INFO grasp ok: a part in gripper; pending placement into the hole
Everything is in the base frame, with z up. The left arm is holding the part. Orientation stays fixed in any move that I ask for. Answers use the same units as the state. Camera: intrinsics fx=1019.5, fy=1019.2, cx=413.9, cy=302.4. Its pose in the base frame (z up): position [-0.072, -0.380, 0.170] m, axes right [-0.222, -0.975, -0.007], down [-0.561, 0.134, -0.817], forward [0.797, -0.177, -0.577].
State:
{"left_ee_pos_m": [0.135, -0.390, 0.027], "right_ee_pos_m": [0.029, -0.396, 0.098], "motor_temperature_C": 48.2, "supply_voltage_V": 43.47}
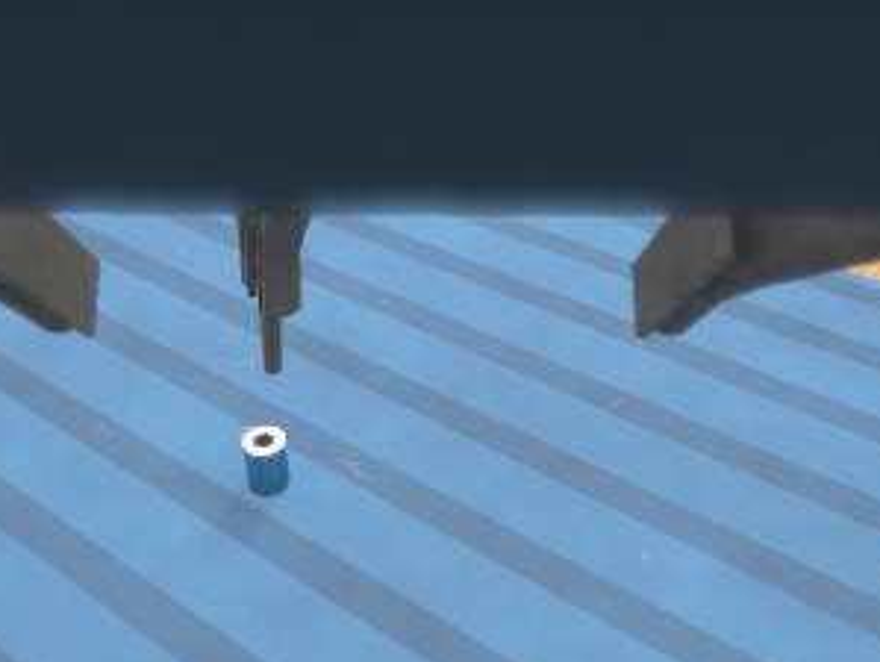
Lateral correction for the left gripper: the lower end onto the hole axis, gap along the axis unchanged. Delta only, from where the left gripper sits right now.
[0.001, 0.005, 0.000]

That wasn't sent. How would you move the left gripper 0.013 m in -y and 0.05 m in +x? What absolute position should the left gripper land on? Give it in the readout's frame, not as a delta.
[0.185, -0.403, 0.027]
